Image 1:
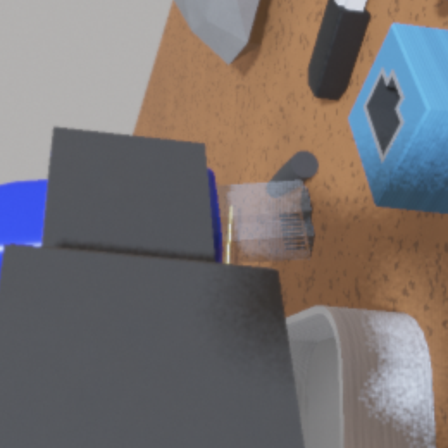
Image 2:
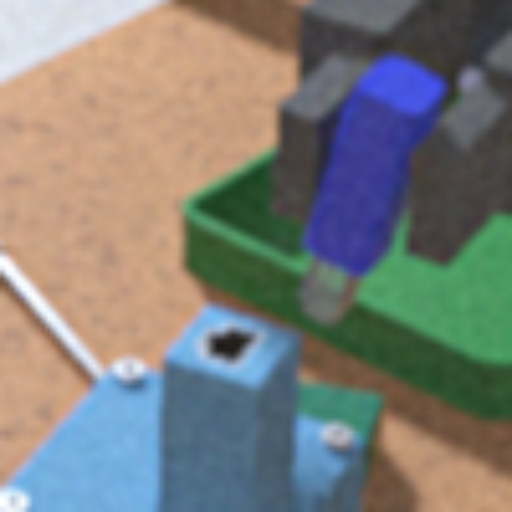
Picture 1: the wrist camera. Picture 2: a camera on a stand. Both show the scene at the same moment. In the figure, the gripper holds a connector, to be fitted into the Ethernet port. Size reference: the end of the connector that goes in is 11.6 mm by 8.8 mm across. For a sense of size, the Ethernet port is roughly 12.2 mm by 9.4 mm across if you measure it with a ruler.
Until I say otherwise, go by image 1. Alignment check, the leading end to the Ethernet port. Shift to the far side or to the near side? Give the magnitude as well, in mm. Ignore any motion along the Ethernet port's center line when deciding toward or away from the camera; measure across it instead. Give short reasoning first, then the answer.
Image 1: leading end at [307, 219], Ethernet port at [382, 114]
Image 2: leading end at [328, 305], Ethernet port at [231, 345]
Let g be the gap along the axis, d the offset away from image 1's camera, and s the offset downward in image 1
s ≈ 18.6 mm
In image 1 it looks 9.4 mm out along the axis: 0.91 g + 0.4 d - 0.03 s = 9.4
In image 2 it looks 8.8 mm out along the axis: 0.83 g - 0.53 d + 0.18 s = 8.8
Solving: g = 9.2 mm, d = 4.1 mm
Final answer: Near side, 4.1 mm
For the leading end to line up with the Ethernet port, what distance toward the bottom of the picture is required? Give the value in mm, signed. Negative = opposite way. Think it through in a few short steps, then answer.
Leading end at [307, 219], Ethernet port at [382, 114]
Gap along the axis ≈ 9.1 mm
Pushed straight in, it lands at [359, 224]
Its miss has a component of 112.0 px toward the bottom of the picture
Scale that way ≈ 6.03 px/mm
Offset = 112.0 / 6.03 = 18.6 mm
Final answer: -18.6
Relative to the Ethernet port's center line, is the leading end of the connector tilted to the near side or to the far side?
Near side
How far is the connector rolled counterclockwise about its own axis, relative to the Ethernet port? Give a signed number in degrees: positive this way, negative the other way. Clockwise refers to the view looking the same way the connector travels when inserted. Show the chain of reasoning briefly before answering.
Across its leading end, its midline runs from [301, 192] to [313, 247]
Matched to the Ethernet port, that would run from [301, 193] to [313, 245]
So it's rolled about 4° clockwise
Final answer: -4
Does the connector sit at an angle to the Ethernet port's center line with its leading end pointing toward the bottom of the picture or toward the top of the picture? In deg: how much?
Up, 10°
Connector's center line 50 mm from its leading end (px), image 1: [12, 237]
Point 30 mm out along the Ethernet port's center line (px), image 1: [202, 92]
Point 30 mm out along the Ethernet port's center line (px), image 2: [236, 216]
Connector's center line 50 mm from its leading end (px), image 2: [395, 105]
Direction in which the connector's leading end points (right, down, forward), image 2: [-0.21, 0.86, 0.46]
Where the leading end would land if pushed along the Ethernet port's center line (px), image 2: [326, 344]
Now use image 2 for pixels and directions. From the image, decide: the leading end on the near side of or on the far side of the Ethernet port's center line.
Far side
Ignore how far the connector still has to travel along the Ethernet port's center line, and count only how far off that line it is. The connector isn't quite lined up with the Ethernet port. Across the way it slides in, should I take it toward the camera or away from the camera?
toward
